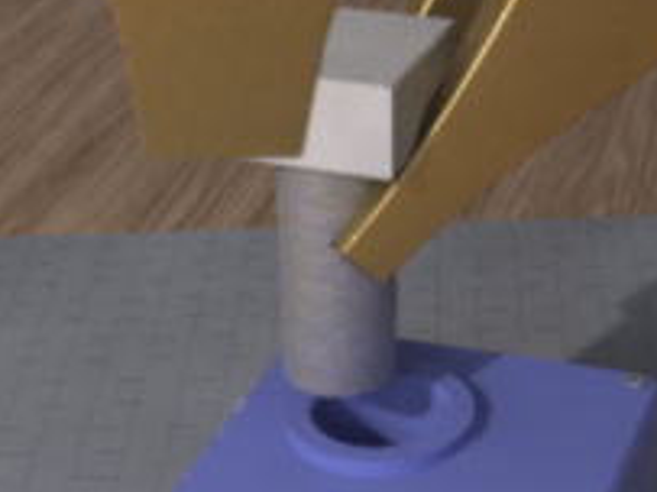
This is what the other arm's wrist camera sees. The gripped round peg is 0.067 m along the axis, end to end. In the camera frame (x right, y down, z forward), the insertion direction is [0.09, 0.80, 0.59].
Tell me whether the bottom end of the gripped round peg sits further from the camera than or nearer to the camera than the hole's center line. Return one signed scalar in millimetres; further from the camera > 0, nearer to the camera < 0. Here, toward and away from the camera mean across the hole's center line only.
4
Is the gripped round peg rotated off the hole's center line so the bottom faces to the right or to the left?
Left
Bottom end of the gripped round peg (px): (339, 366)
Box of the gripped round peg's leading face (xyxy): [283, 338, 395, 396]
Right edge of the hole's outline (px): (446, 404)
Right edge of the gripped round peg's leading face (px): (395, 365)
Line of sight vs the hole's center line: 57 degrees
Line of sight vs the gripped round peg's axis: 59 degrees
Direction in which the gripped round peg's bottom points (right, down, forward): [0.05, 0.80, 0.59]
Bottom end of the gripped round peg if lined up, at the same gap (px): (378, 376)
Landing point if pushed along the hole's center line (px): (340, 398)
